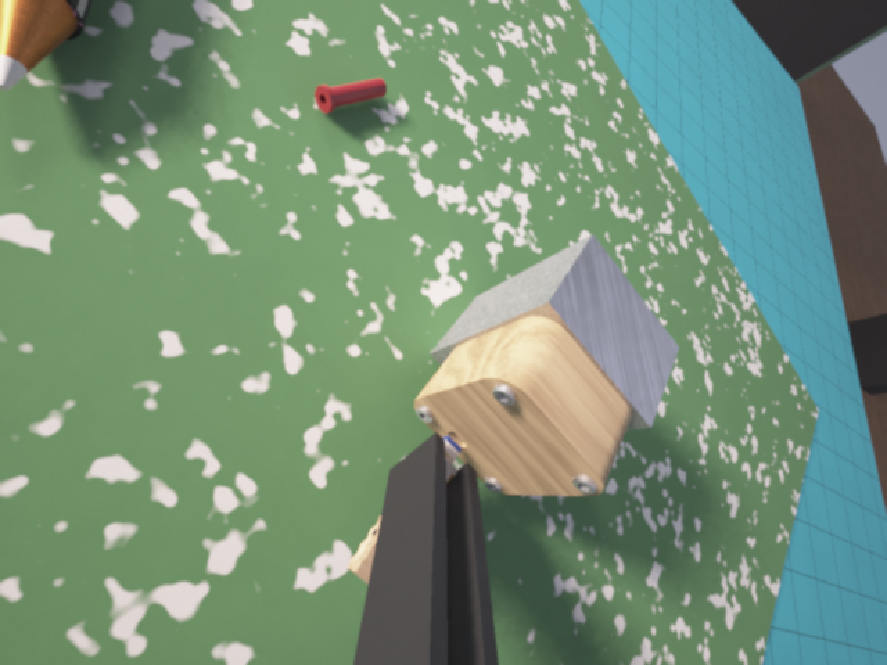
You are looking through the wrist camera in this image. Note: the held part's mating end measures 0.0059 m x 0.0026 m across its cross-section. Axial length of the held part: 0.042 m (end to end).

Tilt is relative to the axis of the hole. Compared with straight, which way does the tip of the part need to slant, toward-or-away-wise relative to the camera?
Away from the camera
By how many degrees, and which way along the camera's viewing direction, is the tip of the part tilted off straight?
2° toward the camera
